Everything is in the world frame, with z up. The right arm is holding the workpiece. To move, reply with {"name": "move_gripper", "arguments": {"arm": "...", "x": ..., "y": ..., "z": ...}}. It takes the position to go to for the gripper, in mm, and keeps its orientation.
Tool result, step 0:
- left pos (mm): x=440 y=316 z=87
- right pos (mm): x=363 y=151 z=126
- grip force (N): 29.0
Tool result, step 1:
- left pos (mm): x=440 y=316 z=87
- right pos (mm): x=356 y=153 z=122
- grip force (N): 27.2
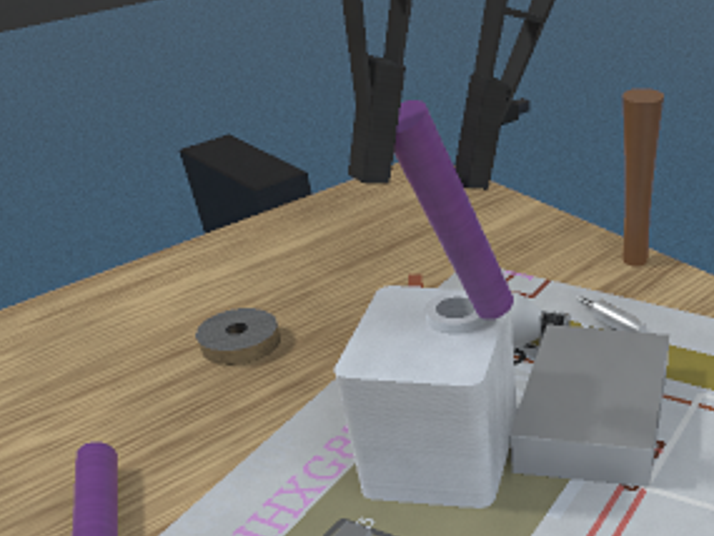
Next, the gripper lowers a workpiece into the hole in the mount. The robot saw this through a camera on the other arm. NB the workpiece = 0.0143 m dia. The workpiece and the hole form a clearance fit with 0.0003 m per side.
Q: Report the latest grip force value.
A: 27.2 N
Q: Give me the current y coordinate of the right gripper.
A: 153
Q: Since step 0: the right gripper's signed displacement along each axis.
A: x=-7 y=2 z=-4
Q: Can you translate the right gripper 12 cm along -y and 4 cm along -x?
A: {"name": "move_gripper", "arguments": {"arm": "right", "x": 316, "y": 33, "z": 122}}
